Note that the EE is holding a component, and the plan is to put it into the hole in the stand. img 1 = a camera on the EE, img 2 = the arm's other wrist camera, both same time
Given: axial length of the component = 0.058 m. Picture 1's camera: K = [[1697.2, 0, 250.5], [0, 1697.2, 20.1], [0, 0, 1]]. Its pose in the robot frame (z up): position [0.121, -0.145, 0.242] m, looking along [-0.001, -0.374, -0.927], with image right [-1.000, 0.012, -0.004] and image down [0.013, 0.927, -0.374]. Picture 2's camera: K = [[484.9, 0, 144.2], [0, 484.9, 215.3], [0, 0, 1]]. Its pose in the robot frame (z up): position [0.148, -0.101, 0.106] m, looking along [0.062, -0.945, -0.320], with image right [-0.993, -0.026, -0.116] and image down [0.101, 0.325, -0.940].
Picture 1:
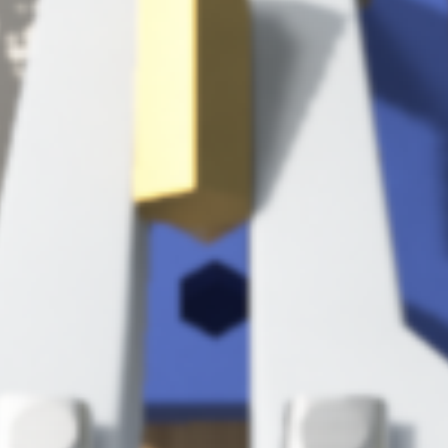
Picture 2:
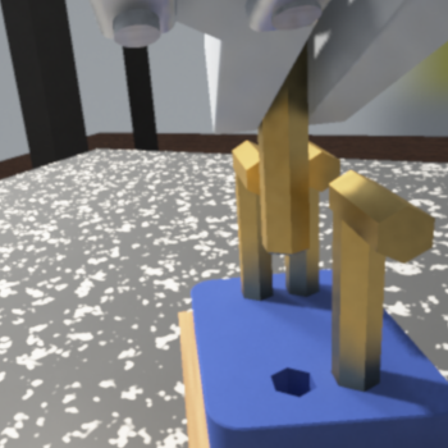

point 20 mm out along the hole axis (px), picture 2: (291, 302)
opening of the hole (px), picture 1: (215, 298)
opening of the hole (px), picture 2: (293, 381)
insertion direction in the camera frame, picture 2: [0.12, 0.94, 0.32]
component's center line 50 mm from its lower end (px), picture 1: (196, 4)
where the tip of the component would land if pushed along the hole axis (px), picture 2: (288, 371)
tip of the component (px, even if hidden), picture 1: (207, 203)
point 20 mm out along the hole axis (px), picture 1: (210, 259)
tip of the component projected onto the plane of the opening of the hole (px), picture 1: (214, 271)
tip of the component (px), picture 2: (285, 248)
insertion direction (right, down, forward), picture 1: [0.00, 0.37, 0.93]

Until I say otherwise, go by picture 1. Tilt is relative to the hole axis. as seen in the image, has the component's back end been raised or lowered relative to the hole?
it's been raised.

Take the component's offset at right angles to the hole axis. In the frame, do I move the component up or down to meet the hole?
down

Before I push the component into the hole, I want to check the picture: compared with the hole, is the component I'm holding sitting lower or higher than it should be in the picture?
higher

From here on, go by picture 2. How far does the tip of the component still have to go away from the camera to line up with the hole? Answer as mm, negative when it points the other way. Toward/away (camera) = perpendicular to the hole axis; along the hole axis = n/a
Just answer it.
-3.4

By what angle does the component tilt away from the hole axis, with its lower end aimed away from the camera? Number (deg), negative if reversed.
-3

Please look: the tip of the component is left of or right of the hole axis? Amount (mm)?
left, 0.9 mm

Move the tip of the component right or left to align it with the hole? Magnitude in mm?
right, 0.9 mm
